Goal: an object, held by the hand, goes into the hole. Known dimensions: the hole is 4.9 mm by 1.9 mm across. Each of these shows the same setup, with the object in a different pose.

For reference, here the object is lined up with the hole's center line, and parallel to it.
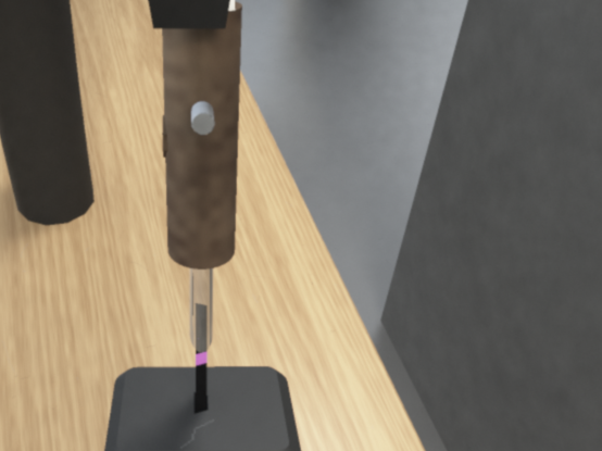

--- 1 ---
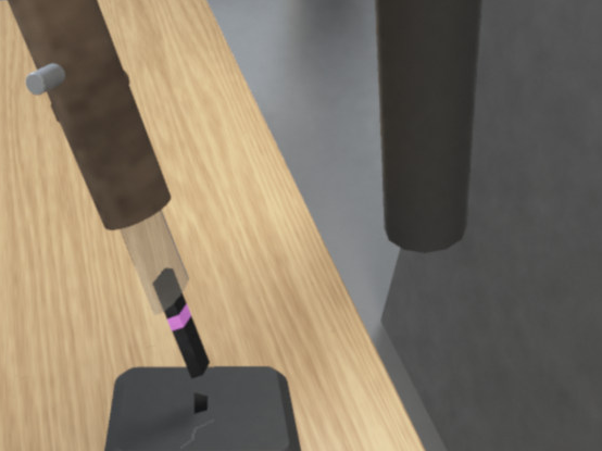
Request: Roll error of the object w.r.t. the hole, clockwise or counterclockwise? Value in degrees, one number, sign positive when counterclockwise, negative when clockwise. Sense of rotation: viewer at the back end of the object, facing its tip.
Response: -20
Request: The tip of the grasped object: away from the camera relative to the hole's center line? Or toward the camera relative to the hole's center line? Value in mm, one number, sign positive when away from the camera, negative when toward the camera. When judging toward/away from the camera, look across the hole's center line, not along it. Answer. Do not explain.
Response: -0.1
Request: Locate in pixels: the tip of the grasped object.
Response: [201, 369]
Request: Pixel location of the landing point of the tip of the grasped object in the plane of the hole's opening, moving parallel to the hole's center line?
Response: [201, 402]
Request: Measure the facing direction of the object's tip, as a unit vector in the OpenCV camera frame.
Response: [0.33, 0.86, 0.39]

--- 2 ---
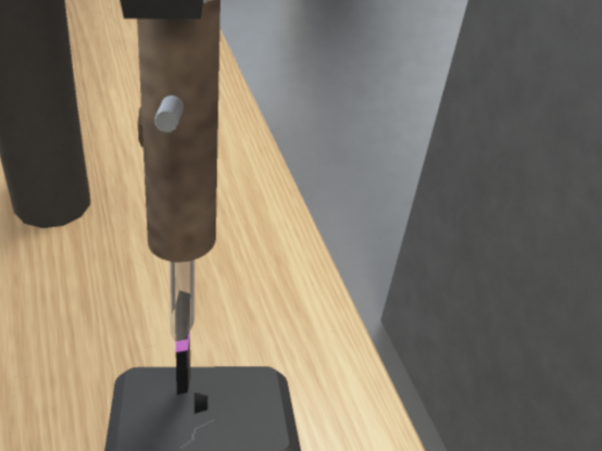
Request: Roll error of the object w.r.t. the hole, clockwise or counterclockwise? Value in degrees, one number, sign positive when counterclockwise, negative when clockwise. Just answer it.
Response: -7
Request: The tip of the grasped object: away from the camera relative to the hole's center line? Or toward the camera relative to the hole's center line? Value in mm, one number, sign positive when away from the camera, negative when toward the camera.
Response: 1.5
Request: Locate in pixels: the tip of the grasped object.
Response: [184, 385]
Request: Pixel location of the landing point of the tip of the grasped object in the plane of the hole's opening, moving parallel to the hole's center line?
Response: [184, 395]
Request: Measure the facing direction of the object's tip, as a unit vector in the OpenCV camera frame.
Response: [0.00, 0.82, 0.57]

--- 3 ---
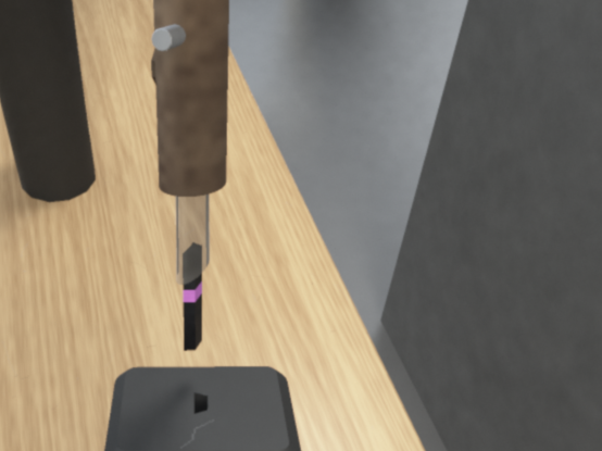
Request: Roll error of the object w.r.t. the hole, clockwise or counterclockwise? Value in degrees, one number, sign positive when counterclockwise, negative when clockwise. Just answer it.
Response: -20
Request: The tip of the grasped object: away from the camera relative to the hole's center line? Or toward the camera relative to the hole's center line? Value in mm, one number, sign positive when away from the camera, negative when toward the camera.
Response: 5.5
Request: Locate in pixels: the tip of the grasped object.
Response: [193, 344]
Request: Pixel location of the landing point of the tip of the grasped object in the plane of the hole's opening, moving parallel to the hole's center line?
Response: [194, 378]
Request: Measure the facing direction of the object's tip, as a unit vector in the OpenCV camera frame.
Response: [0.00, 0.90, 0.44]

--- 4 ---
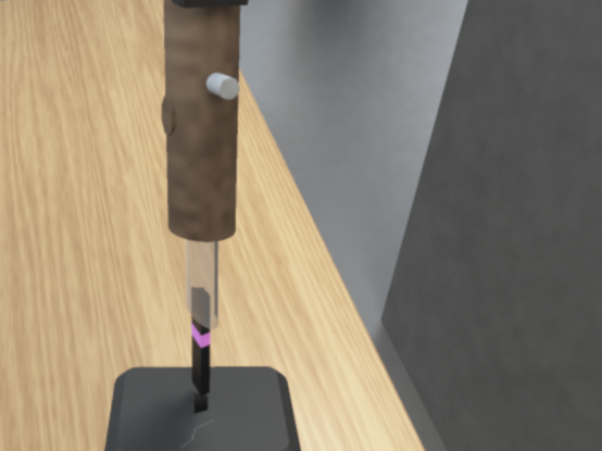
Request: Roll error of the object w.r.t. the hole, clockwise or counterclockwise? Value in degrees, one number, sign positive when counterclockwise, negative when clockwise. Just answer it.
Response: 17
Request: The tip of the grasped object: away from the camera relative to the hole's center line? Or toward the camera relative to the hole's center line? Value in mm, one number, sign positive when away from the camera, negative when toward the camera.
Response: 1.4
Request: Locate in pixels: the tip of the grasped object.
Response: [201, 388]
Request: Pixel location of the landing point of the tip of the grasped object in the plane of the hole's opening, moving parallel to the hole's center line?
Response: [201, 396]
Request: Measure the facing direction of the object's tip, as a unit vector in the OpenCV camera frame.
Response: [0.00, 0.91, 0.41]

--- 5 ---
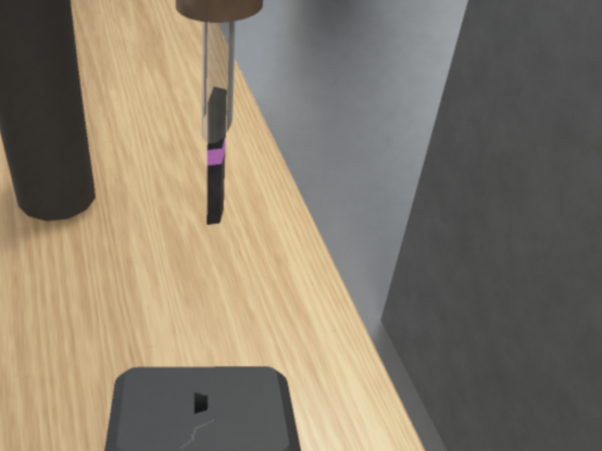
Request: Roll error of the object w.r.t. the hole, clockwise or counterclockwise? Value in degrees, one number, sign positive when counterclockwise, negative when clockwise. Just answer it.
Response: -10
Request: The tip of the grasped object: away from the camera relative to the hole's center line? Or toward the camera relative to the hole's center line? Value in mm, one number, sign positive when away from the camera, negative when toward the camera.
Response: -2.3
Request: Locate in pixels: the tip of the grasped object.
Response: [215, 216]
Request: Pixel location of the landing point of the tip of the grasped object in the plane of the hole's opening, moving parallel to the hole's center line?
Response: [213, 412]
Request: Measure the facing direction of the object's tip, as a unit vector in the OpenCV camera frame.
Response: [0.00, 0.78, 0.62]

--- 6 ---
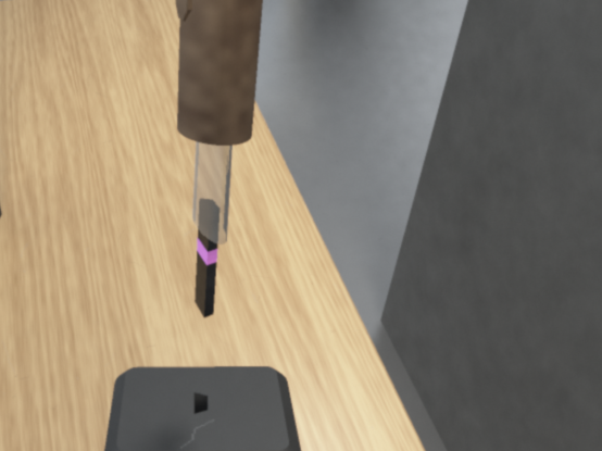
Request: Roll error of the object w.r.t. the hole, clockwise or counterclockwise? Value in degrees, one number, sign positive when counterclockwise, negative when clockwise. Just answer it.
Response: 16
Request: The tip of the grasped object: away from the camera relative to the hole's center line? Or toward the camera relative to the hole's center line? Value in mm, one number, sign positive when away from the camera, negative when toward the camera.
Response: 1.0
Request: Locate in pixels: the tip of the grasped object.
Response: [204, 309]
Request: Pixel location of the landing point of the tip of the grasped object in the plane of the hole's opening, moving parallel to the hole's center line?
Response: [204, 398]
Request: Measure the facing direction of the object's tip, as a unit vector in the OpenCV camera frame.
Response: [-0.04, 0.87, 0.49]

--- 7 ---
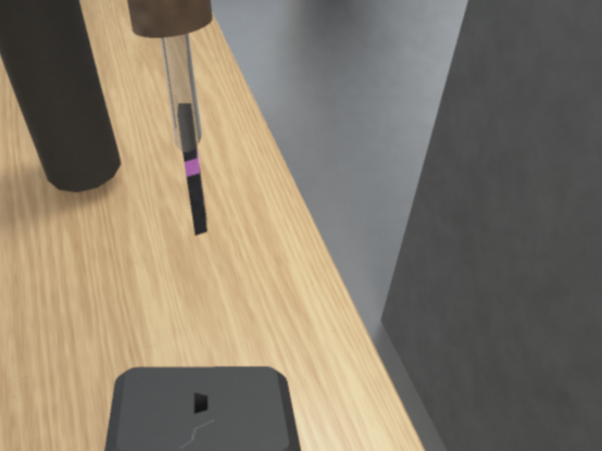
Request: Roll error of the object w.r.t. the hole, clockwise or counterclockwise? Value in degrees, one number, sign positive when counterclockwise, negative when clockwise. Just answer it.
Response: -1
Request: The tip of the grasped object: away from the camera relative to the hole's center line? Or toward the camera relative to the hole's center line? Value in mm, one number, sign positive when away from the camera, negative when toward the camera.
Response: 0.0
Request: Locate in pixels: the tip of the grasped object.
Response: [201, 227]
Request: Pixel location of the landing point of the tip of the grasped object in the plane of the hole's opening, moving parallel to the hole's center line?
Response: [200, 402]
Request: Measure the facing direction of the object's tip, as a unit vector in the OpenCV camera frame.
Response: [0.13, 0.82, 0.55]
